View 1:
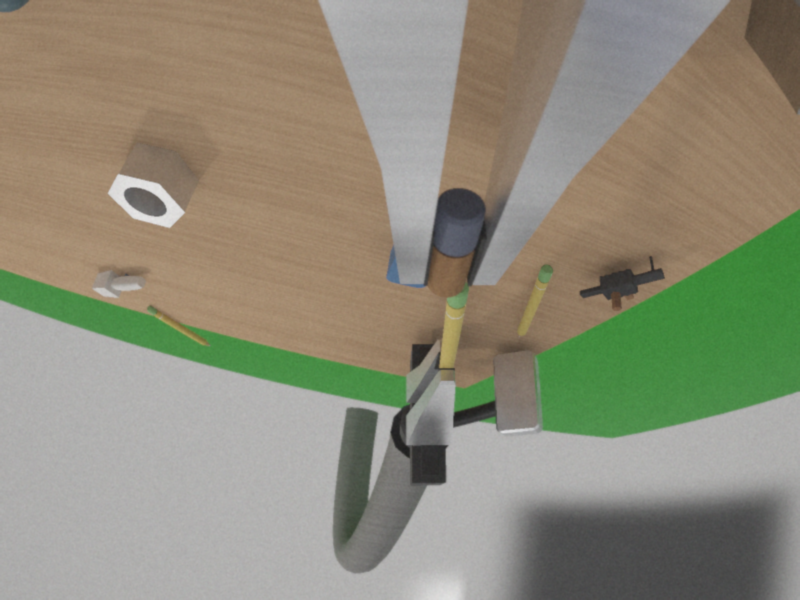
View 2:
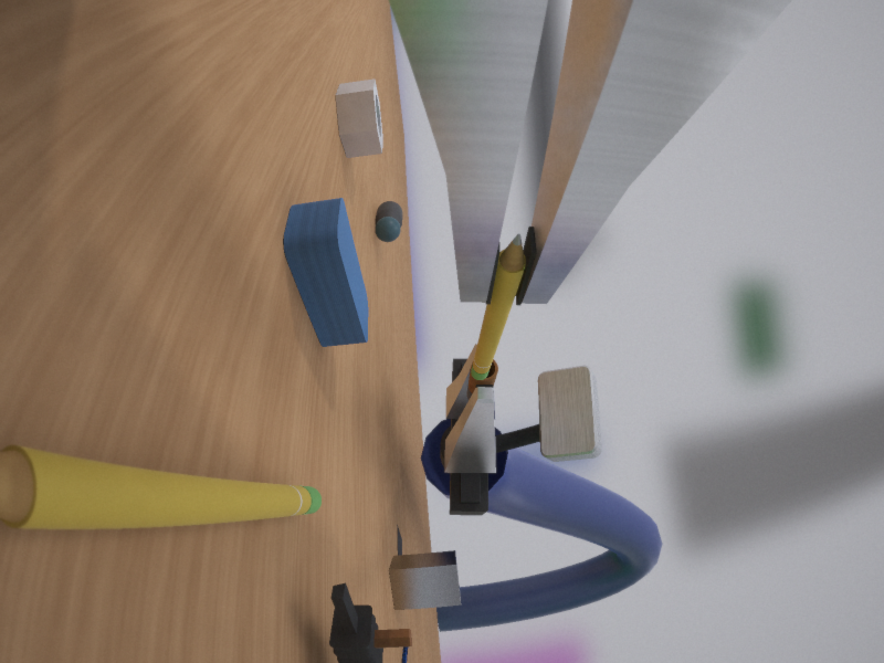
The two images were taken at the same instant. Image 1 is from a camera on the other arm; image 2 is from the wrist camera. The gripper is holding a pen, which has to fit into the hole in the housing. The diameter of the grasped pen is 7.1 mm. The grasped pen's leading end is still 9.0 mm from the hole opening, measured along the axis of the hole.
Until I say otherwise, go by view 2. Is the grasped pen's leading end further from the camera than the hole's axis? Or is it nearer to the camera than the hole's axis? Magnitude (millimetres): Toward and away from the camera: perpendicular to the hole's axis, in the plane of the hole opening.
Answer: Nearer, 6.2 mm
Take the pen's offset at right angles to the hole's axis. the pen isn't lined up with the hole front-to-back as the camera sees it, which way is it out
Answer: forward, toward the camera
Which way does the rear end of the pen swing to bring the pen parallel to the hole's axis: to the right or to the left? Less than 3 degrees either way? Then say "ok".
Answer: ok
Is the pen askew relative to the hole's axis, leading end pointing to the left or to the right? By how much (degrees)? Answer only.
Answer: Left, 1.5 degrees
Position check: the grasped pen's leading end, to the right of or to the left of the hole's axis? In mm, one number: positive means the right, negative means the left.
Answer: -1.8
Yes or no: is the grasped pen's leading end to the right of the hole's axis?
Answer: No
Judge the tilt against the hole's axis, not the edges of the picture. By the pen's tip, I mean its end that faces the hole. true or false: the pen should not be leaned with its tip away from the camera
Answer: true
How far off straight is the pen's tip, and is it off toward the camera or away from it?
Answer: 3.3°, away from the camera
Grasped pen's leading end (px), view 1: (458, 286)
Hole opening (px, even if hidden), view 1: (445, 281)
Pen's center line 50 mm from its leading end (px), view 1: (450, 342)
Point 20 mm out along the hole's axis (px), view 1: (439, 309)
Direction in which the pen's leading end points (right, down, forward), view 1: [-0.05, -0.47, -0.88]
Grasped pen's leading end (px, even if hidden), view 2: (479, 372)
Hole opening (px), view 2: (484, 368)
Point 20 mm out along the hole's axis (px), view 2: (488, 350)
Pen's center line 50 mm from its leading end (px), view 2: (492, 326)
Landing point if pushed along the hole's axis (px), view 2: (477, 380)
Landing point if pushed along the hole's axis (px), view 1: (462, 273)
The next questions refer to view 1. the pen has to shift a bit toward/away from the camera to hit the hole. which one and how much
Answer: toward, 4.5 mm
